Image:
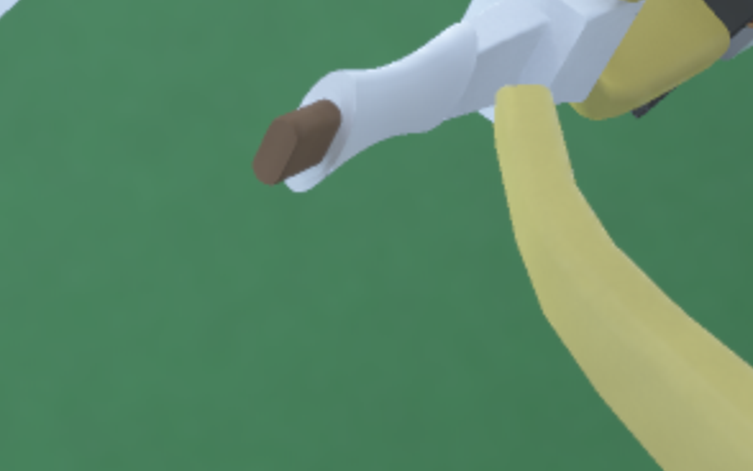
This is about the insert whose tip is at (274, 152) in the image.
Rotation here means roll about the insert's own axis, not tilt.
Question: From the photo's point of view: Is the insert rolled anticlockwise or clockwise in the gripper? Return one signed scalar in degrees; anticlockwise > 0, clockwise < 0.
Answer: 15.2
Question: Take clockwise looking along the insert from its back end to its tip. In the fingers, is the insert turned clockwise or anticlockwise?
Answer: clockwise
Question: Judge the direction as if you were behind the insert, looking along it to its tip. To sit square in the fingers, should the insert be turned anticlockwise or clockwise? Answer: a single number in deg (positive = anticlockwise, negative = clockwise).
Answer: 15.2
